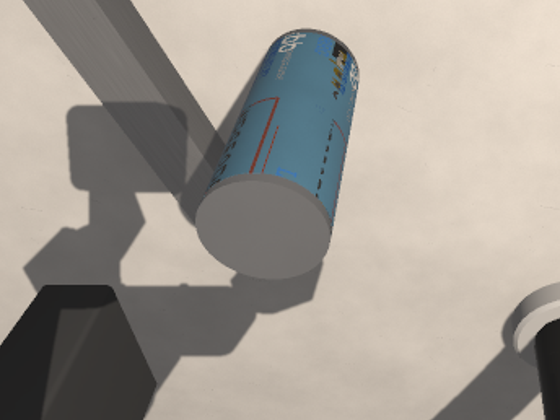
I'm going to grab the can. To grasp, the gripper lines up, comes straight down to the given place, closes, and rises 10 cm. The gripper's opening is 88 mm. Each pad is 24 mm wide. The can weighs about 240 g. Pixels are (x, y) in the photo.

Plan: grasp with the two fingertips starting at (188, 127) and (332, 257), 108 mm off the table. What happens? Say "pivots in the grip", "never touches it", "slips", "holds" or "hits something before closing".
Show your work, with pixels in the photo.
Way in: clear.
The fingers overlap it by 26 mm from their tips.
Width at the pads: 52 mm
Once gripped, the pads press on it head-on.
Weight: about 240 g
Center of mass: (291, 139), 5 mm horizontally from the middle of where it's gripped
The pads can hold that.
Answer: holds
